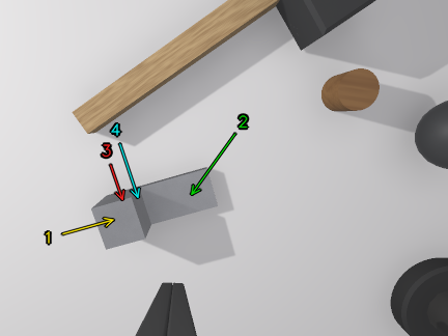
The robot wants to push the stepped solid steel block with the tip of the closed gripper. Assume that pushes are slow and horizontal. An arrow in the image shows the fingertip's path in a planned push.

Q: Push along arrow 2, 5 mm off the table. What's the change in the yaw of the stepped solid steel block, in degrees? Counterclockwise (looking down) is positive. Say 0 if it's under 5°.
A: -13
